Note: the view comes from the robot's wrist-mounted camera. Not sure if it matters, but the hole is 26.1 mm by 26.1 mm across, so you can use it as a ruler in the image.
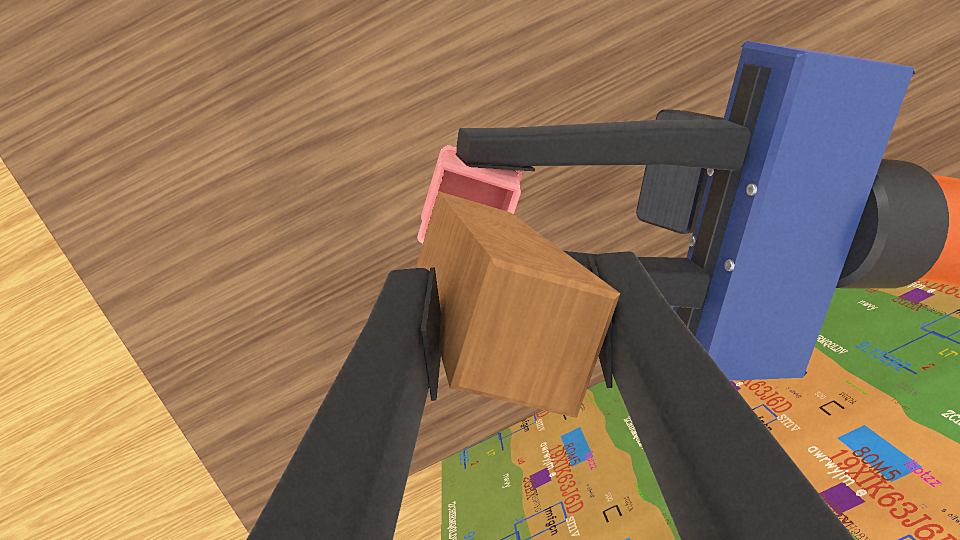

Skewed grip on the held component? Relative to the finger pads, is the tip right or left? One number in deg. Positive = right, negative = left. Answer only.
-10
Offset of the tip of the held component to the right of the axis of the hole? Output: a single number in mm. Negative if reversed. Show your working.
Tip at (463,238), hole at (468,215)
Gap along the axis ≈ 19.7 mm
Pushed straight in, it lands at (465,222)
Its miss has a component of 2.9 px left
Scale that way ≈ 2.75 px/mm
Offset = 2.9 / 2.75 = 1.1 mm
So: -1.1
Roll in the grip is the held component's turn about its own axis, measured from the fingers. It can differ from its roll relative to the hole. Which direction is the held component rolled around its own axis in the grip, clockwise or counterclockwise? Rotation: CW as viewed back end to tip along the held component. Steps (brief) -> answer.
Across its tip, its midline runs from (453,270) to (473,205)
Square in the fingers, that would run from (466,271) to (460,203)
So it's rolled about 22° clockwise
So: clockwise
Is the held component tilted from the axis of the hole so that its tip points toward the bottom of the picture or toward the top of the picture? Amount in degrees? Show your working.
Tip at (463,238)
50 mm back along its center line: (486,270)
If it were straight, that would be at (456,289)
The difference has a component of 18.4 px toward the top of the picture
At about 3.5 px/mm, that's 18.4 / 3.5 = 5.3 mm
Its back end leans asin(5.3 / 50) = 6° that way, so its tip points toward the bottom of the picture
So: 6 degrees down
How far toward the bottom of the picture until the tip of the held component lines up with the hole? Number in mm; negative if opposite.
-3.0
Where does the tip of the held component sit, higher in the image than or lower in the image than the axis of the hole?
lower
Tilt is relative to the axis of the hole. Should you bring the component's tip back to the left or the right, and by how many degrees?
The right, 9°
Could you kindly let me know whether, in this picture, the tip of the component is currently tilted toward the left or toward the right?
The tip is tilted toward the left.
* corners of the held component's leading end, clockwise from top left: (440,195), (506,214), (486,279), (420,261)
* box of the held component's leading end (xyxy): [420, 195, 506, 279]
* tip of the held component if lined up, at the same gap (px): (466,229)
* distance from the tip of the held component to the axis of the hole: 3.2 mm
